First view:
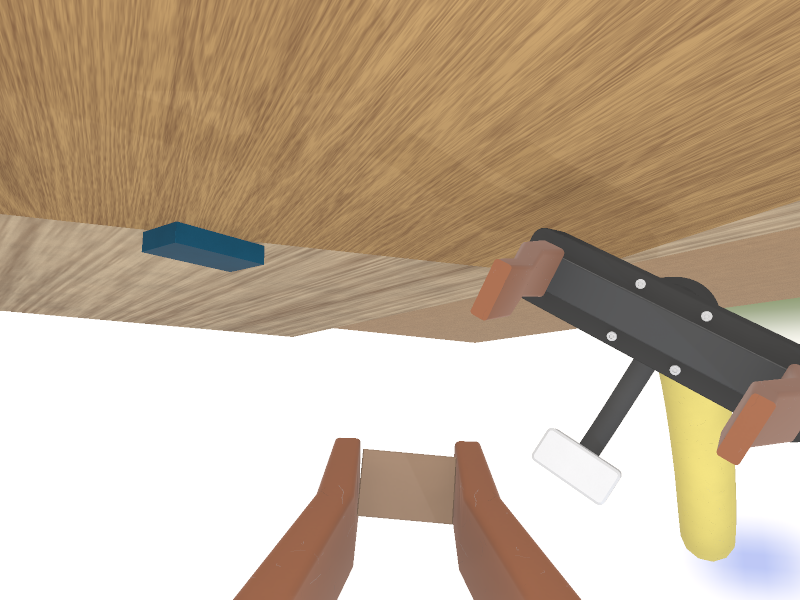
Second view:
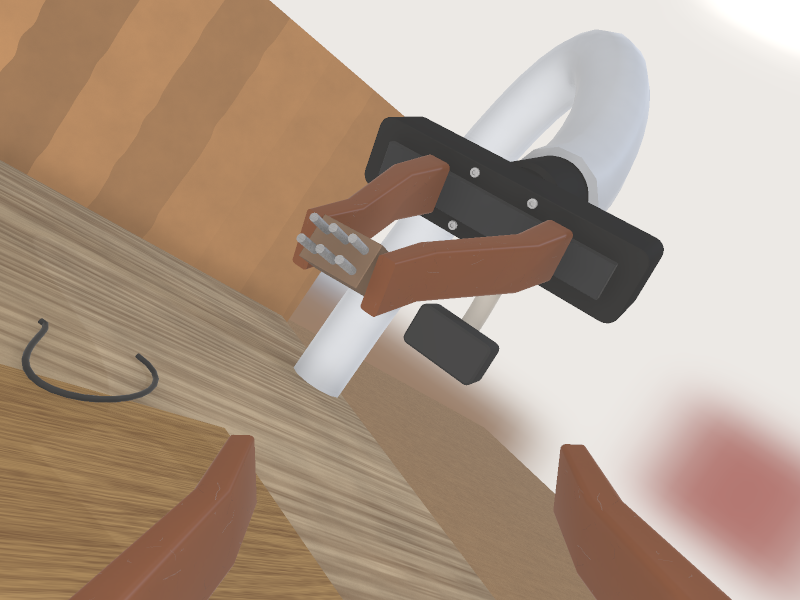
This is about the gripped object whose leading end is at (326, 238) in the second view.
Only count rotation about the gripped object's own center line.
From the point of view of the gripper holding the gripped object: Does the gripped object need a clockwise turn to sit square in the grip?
No
